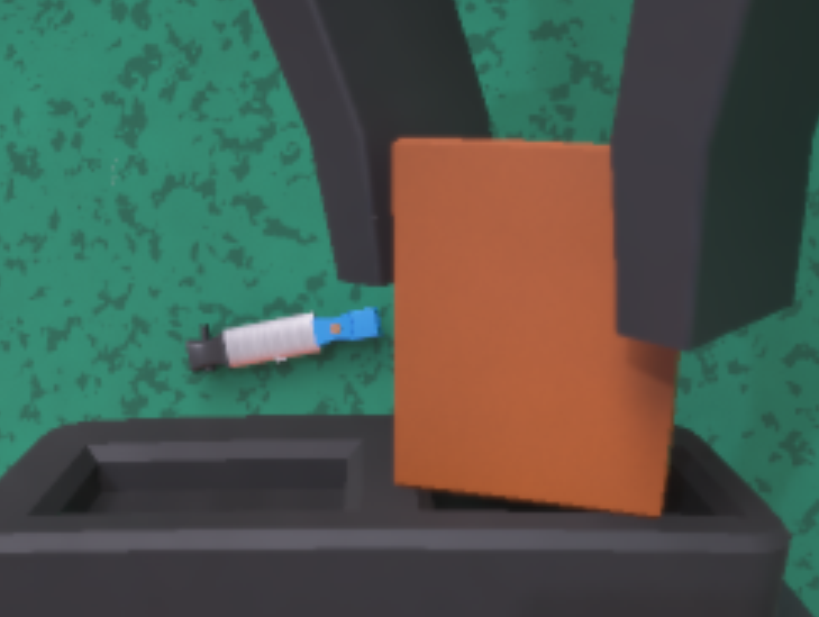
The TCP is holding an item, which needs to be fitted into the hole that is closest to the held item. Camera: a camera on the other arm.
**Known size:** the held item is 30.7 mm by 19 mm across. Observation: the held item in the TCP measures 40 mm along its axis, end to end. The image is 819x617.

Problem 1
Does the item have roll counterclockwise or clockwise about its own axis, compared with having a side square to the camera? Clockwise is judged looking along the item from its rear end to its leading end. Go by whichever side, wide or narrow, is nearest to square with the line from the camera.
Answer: Clockwise
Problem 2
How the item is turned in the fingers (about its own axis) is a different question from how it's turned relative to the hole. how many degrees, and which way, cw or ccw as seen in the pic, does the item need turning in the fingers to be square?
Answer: 31° cw
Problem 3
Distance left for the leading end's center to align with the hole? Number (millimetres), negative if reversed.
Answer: -3.5
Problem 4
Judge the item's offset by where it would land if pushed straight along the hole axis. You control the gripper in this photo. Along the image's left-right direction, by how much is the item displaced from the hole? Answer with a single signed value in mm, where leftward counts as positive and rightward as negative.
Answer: +3.5 mm
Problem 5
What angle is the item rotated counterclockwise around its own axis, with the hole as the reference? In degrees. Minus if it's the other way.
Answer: -19
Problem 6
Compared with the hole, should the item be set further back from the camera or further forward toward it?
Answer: Further back
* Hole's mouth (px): (568, 473)
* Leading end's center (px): (539, 477)
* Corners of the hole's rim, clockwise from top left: (425, 444), (673, 450), (727, 510), (436, 504)
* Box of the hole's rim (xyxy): [425, 444, 727, 510]
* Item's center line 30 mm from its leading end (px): (550, 228)
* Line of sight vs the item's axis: 71 deg
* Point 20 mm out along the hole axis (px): (579, 315)
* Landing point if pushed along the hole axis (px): (539, 479)
